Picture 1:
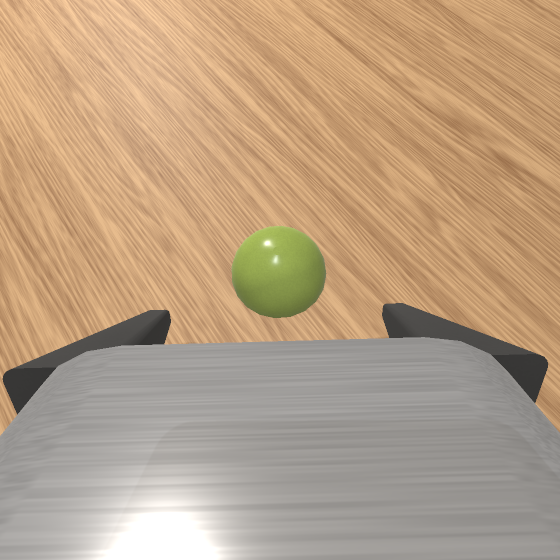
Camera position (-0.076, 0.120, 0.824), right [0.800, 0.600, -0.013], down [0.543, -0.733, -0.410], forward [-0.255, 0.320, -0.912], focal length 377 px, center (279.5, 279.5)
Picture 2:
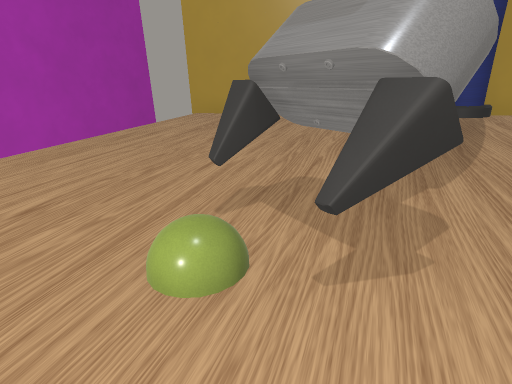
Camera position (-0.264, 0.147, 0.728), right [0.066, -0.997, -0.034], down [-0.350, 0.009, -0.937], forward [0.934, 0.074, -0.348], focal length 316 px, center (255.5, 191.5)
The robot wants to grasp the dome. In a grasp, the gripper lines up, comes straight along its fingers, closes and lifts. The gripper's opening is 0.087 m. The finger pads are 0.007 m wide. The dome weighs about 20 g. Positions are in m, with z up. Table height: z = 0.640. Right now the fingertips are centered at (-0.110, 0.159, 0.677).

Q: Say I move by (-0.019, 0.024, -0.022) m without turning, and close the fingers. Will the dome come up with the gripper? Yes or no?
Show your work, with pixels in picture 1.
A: Open fingertips: (187, 271) and (363, 266)
Their height above the table: 0.015 m
Way in: clear.
The fingers overlap it by 0.011 m from their tips.
They meet a corner or a slope.
That's too steep for friction to hold.
Answer: No

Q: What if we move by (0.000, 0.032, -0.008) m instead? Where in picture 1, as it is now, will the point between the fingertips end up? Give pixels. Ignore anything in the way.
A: (319, 265)

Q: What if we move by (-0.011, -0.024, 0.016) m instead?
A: (210, 332)

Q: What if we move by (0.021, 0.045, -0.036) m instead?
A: (361, 292)

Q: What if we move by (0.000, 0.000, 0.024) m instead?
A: (274, 290)

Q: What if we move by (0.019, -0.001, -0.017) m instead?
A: (311, 352)

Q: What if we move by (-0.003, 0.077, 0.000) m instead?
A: (368, 186)
